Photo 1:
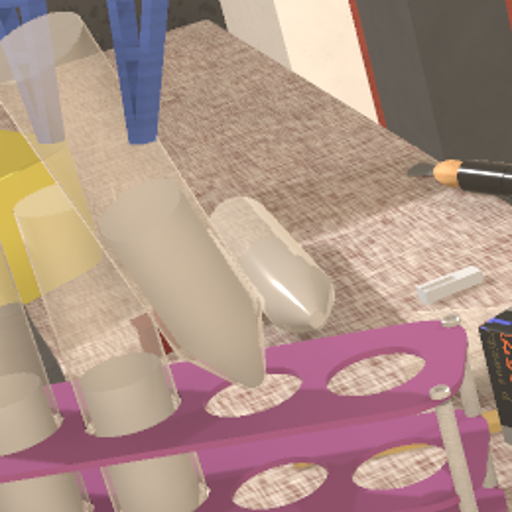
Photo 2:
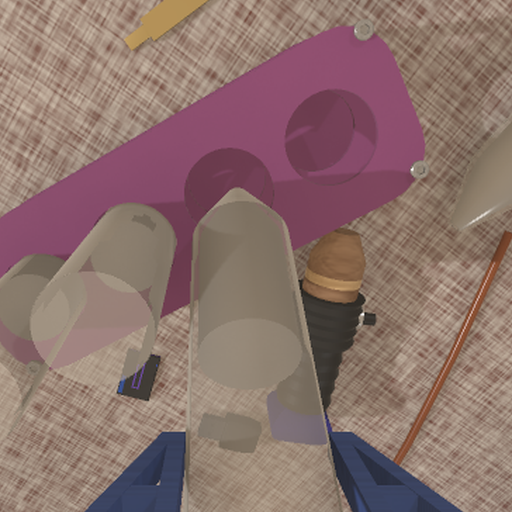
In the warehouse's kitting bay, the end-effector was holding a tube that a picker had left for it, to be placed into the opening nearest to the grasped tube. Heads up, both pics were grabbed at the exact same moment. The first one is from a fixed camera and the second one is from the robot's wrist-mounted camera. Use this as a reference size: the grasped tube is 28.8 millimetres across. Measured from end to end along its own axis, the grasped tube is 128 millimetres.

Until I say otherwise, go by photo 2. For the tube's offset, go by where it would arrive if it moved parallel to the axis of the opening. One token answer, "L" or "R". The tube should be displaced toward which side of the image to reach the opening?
L
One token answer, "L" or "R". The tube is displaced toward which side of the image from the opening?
R
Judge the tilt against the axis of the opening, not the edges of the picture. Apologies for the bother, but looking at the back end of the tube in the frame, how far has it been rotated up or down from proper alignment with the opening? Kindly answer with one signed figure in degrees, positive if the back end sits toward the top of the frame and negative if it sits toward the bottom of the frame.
-20°
